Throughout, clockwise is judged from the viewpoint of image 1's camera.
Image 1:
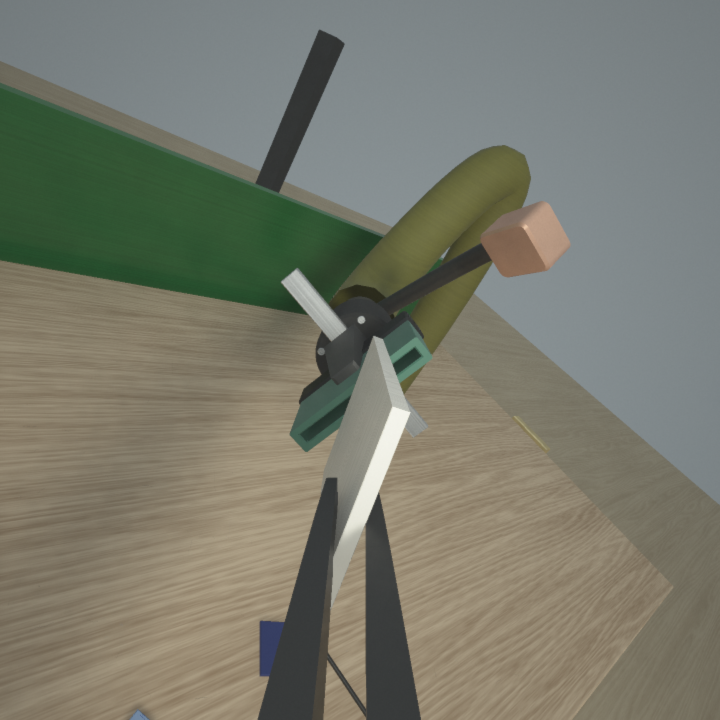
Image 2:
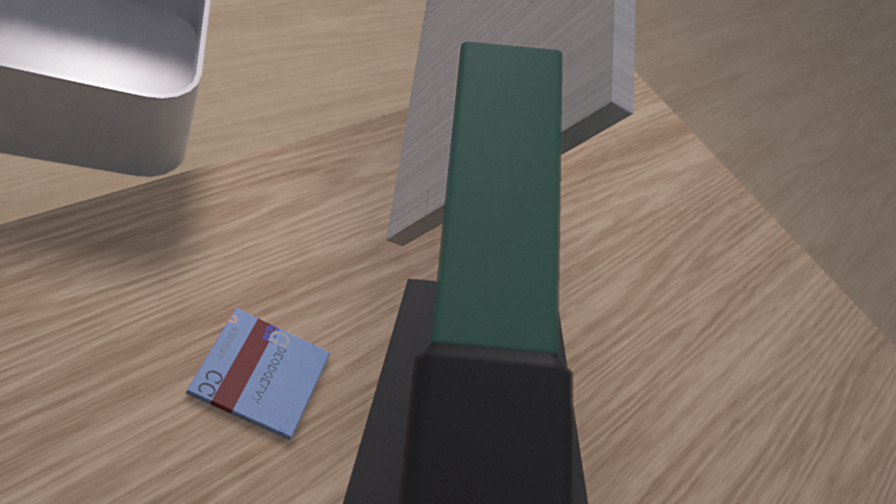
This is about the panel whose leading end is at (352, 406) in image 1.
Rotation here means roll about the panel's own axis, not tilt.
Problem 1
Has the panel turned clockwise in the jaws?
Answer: Yes
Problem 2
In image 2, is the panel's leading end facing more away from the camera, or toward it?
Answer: Toward
